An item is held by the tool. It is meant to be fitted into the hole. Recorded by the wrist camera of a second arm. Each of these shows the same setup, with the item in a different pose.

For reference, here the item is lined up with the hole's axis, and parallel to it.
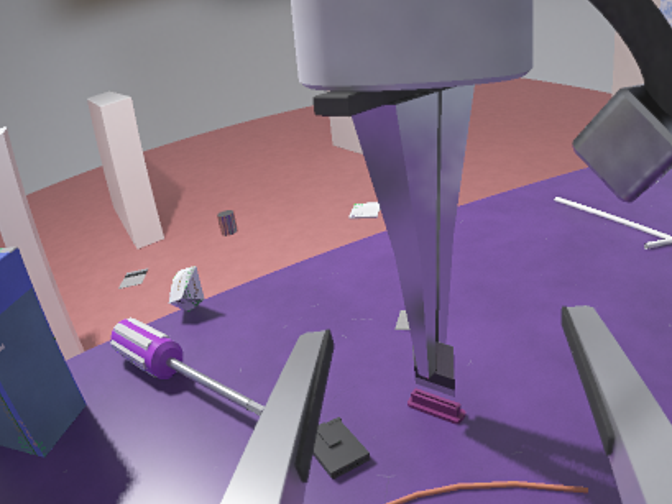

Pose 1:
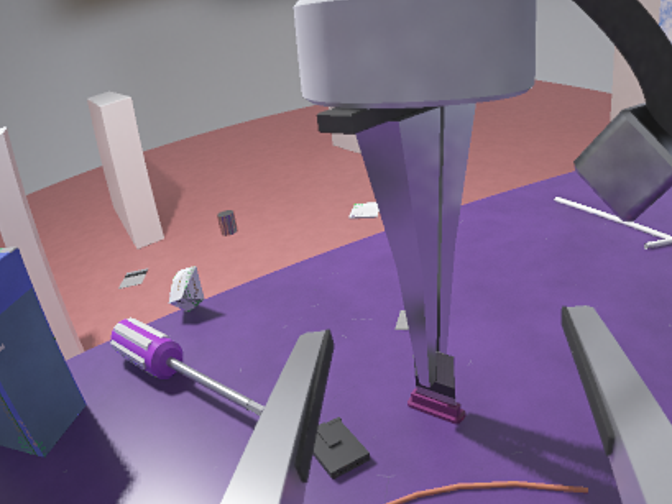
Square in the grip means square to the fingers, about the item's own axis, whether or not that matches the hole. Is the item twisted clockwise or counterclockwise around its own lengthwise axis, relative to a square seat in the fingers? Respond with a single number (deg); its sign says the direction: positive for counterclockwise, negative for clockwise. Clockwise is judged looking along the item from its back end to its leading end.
0

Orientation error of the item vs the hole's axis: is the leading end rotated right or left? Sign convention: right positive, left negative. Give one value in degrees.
0

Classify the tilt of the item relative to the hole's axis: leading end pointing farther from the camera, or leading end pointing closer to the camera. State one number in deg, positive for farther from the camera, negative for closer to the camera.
0
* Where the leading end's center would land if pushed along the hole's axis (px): (435, 398)
